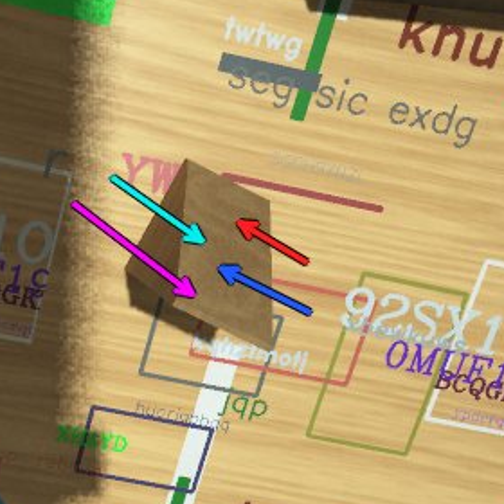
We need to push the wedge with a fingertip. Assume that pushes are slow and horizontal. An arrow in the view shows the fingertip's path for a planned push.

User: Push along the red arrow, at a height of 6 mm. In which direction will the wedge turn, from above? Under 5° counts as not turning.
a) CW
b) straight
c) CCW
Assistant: c
